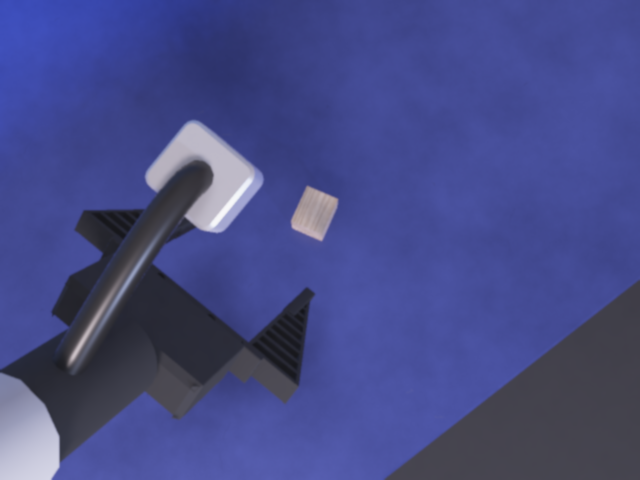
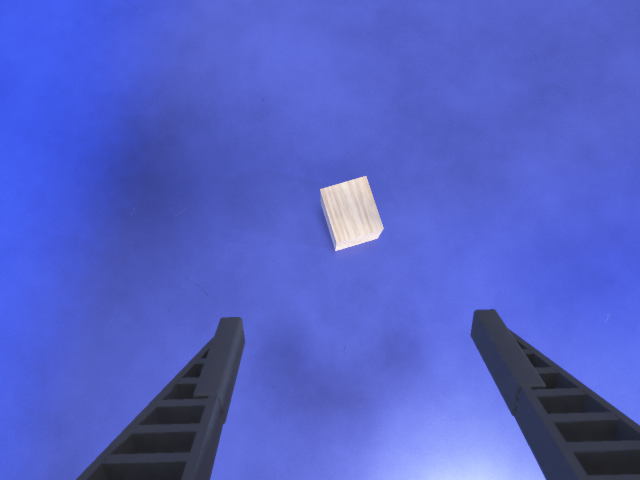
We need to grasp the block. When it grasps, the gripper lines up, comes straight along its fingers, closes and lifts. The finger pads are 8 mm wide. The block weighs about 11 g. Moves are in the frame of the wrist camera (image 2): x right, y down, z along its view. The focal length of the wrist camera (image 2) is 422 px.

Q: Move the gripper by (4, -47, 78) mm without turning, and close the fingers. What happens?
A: It's held firmly, and lifts cleanly.

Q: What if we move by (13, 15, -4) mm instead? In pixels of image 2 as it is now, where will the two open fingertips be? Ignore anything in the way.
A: (281, 379) and (515, 372)

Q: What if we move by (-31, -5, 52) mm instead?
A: (198, 295) and (364, 290)

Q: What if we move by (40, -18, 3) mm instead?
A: (361, 276) and (585, 269)
